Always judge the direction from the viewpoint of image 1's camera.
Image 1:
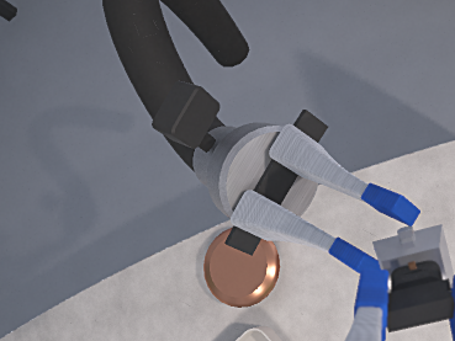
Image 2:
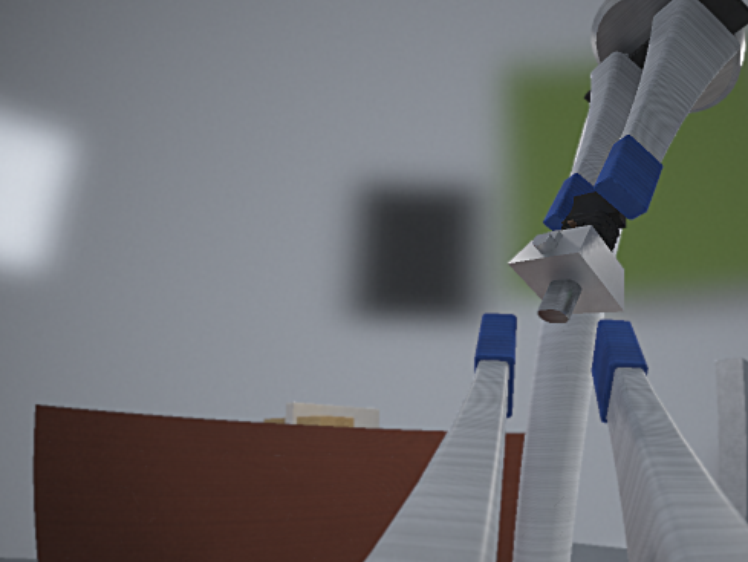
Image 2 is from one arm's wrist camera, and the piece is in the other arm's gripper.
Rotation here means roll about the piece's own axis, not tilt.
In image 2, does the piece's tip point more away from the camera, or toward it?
toward

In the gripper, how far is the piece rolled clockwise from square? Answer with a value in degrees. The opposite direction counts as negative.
-18
